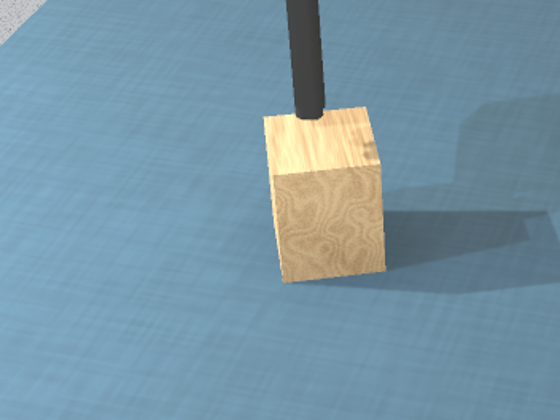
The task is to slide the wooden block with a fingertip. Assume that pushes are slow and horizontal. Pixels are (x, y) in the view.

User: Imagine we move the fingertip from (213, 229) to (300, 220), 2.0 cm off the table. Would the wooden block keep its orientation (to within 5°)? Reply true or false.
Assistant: false
